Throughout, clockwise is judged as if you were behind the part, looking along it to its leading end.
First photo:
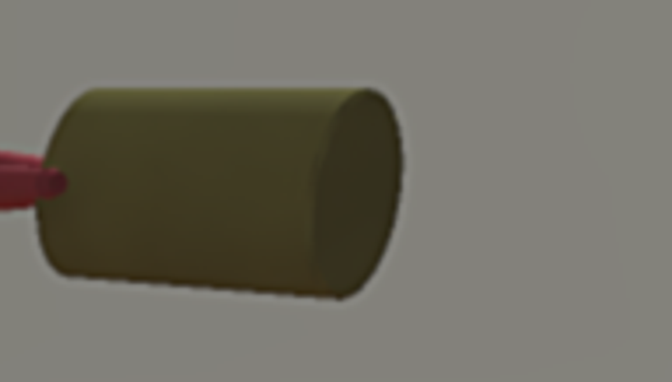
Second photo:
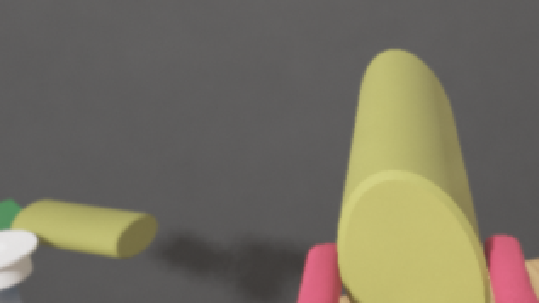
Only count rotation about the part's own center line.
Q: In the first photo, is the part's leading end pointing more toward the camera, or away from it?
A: Toward

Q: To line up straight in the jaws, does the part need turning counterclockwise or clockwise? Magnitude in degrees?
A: 13° clockwise
